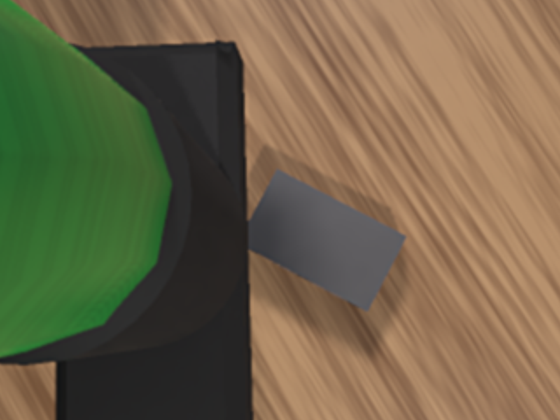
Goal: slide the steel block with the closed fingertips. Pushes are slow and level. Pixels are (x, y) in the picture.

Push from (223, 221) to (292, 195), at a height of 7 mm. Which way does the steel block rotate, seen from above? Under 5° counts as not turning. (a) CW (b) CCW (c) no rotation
a
